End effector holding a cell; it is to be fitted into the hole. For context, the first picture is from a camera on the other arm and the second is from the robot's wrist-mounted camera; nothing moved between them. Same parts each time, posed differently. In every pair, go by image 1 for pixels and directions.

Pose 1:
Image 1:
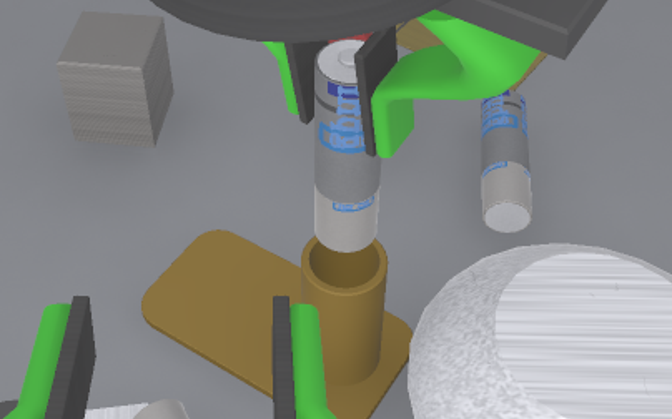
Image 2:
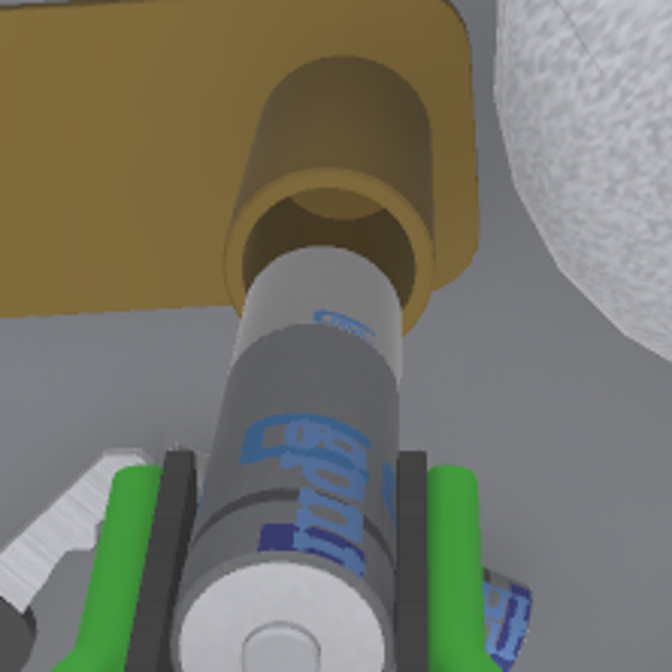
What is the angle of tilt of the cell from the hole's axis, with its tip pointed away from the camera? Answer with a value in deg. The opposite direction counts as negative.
0.0
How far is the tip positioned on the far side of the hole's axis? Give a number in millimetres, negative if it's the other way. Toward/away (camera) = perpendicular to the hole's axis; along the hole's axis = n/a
0.0
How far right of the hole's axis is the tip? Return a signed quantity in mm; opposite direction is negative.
0.0
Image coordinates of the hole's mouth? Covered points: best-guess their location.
(344, 259)
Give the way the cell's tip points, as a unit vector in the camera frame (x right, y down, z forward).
[0.05, 0.71, 0.70]

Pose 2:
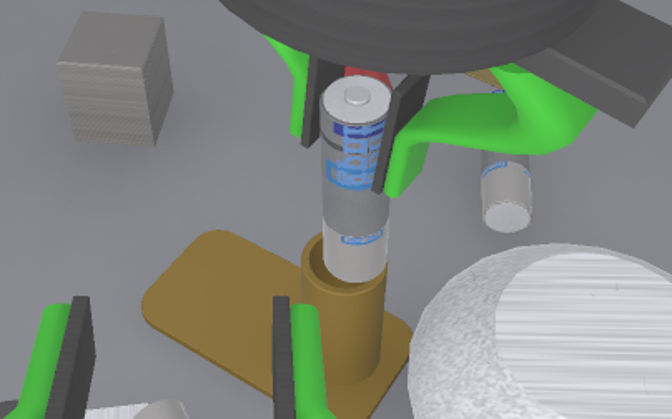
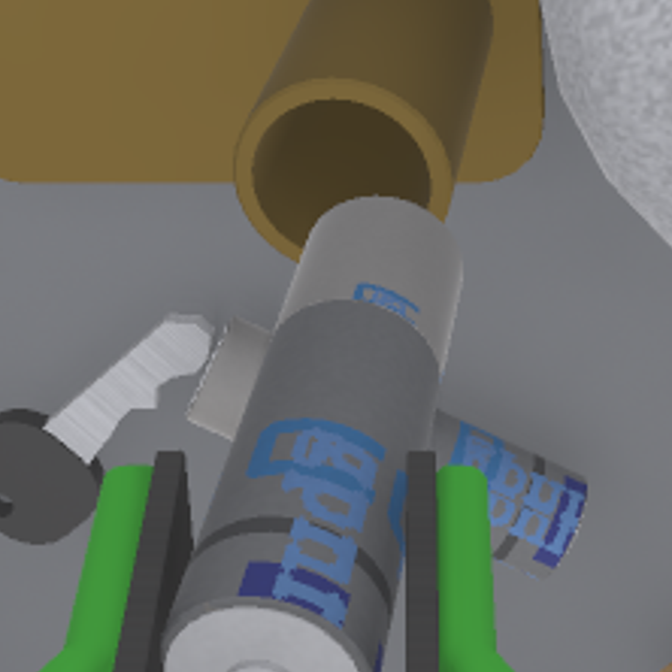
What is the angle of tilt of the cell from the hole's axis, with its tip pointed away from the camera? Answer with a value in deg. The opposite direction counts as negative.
+1.9
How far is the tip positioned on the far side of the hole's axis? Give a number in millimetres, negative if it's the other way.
-5.9
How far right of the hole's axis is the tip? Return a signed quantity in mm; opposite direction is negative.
+2.5
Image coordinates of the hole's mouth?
(344, 259)
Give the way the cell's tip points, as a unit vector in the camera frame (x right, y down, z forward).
[0.07, 0.69, 0.72]

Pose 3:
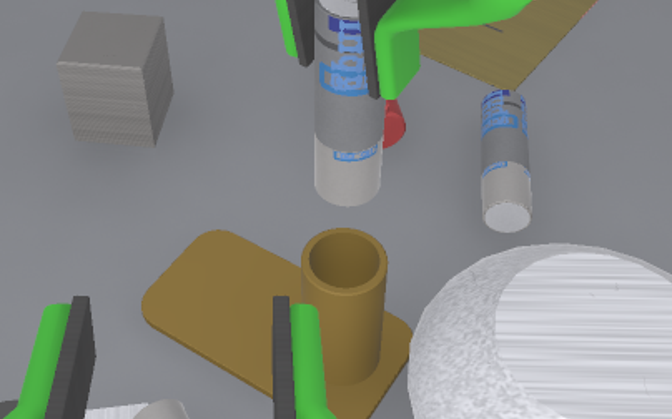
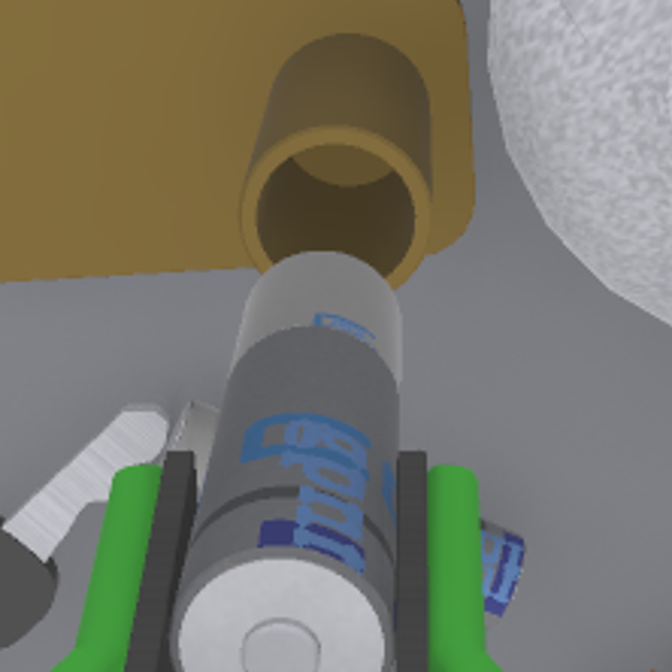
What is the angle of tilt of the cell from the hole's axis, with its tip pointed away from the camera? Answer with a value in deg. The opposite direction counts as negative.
0.0
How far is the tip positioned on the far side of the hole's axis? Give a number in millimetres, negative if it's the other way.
0.0
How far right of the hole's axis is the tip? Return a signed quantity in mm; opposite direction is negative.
0.0
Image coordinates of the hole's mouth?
(344, 259)
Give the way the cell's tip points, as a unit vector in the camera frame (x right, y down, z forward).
[0.05, 0.71, 0.70]

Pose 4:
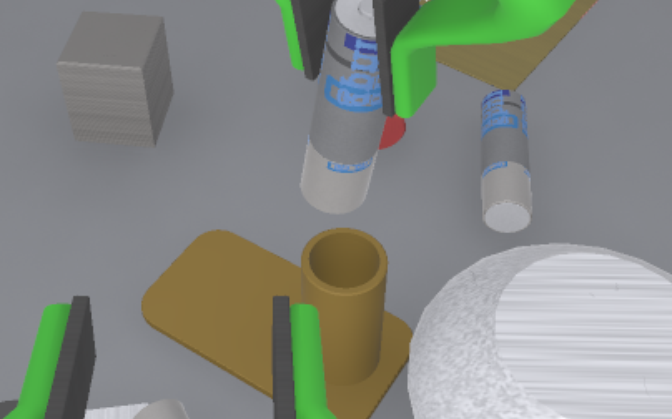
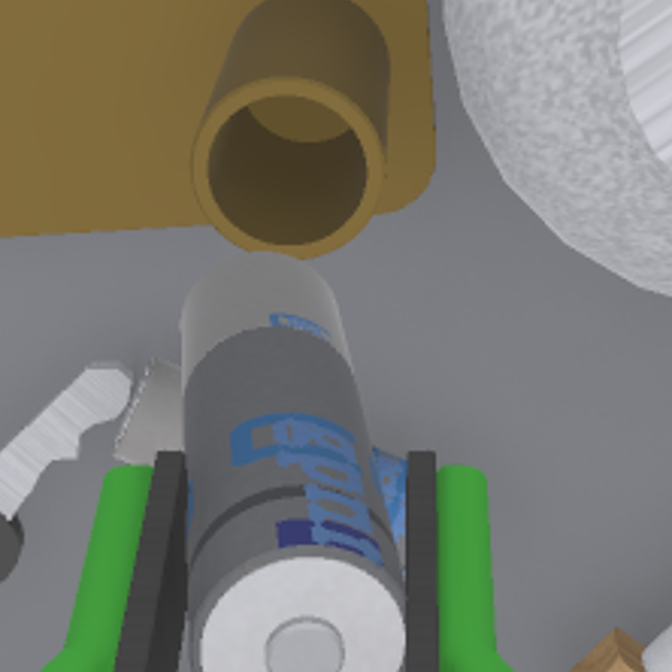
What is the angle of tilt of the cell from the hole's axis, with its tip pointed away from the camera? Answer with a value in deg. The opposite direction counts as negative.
+4.0
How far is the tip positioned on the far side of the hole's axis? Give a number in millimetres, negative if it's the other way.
-3.4
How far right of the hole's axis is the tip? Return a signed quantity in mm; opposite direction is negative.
-2.9
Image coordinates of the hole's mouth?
(344, 259)
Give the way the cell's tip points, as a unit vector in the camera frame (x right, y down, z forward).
[-0.07, 0.65, 0.75]

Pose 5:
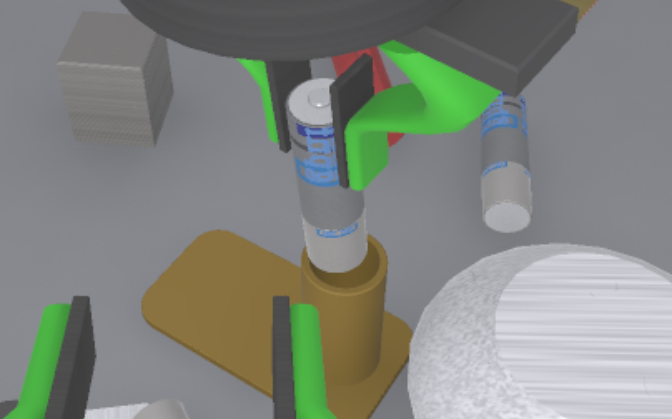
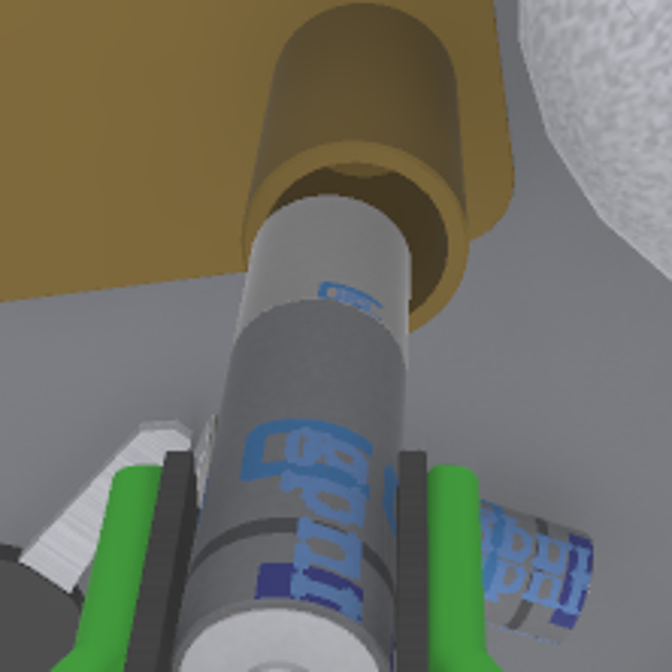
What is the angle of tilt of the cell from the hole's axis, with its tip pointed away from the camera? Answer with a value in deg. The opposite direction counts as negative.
+3.5
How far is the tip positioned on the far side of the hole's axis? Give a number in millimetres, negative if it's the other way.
+1.1
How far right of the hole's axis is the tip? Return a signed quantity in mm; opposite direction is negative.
-1.7
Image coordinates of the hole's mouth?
(344, 259)
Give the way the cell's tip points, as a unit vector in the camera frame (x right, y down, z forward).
[0.13, 0.67, 0.73]
